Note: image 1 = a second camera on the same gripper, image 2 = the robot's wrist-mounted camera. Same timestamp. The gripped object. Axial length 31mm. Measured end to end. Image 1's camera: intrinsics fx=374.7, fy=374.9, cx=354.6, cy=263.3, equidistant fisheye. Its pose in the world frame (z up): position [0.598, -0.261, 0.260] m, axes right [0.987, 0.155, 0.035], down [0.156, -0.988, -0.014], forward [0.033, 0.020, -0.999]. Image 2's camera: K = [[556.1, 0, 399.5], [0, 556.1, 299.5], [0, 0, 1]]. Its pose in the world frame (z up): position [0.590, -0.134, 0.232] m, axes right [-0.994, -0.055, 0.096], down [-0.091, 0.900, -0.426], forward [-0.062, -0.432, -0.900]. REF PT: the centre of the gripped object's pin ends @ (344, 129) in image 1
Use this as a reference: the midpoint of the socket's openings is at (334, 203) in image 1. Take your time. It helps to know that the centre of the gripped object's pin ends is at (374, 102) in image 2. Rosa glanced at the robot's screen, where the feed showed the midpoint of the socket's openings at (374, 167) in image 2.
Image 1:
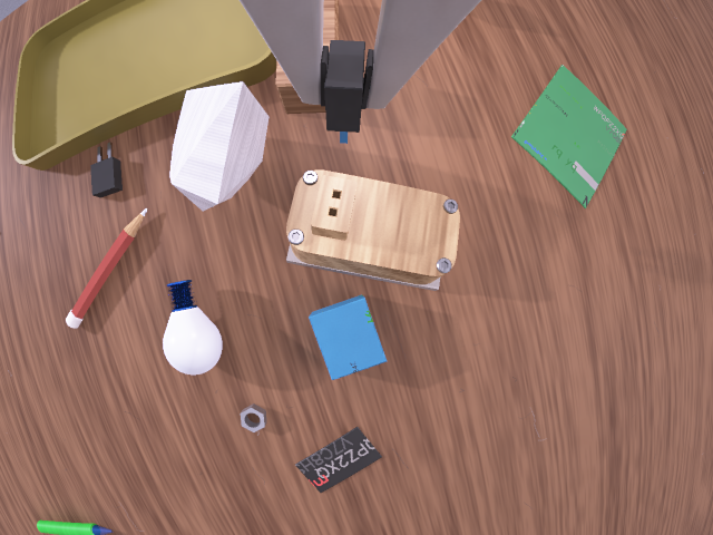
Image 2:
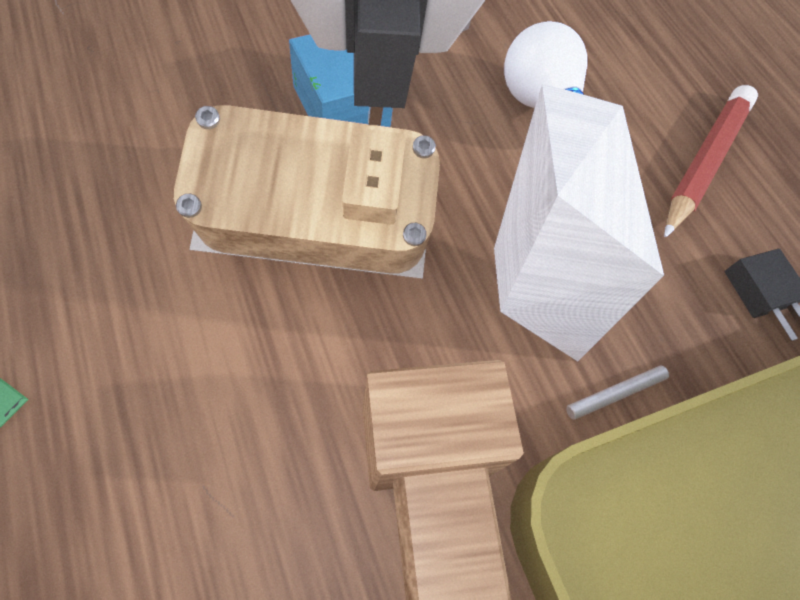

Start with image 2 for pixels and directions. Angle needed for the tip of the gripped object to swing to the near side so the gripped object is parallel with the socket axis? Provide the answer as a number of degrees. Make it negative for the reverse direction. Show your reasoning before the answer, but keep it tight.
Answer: If it were straight, the gripped object would be seen about 33° from end-on
It's seen about 33° from end-on
Its back end leans 33 - 33 = 0°
Answer: 0

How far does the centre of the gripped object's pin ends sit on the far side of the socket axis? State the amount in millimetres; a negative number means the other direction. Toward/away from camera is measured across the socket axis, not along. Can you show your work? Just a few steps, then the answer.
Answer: Image 2: tip at (374, 102), socket at (374, 167)
Image 1: tip at (344, 129), socket at (334, 203)
Let g be the gap along the axis, d the offset away from image 2's camera, and s the offset to the right in image 2
s ≈ -1.0 mm
In image 2 it looks 12.7 mm out along the axis: 0.45 g + 0.89 d + 0.01 s = 12.7
In image 1 it looks 23.4 mm out along the axis: 0.37 g - 0.93 d + 0.07 s = 23.4
Solving: g = 43.7 mm, d = -7.8 mm
Answer: -7.8

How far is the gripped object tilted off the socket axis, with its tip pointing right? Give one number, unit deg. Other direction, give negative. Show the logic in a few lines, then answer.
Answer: Tip at (374, 102)
20 mm back along its center line: (382, 33)
If it were straight, that would be at (377, 32)
The difference has a component of 4.7 px right
At about 6.07 px/mm, that's 4.7 / 6.07 = 0.8 mm
Its back end leans asin(0.8 / 20) = 2° that way, so its tip points left
Answer: -2

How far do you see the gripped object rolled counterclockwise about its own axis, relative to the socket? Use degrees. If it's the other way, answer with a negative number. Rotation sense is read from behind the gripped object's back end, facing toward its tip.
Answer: 7
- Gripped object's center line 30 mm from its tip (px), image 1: (345, 64)
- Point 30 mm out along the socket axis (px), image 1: (336, 170)
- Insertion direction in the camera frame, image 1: [-0.07, 0.22, 0.97]
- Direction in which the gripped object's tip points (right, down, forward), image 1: [-0.04, 0.22, 0.97]
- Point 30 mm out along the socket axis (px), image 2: (378, 106)
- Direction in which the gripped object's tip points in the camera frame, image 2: [-0.11, 0.23, 0.97]
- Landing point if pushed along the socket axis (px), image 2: (369, 193)
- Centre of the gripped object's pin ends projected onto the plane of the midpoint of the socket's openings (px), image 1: (339, 186)
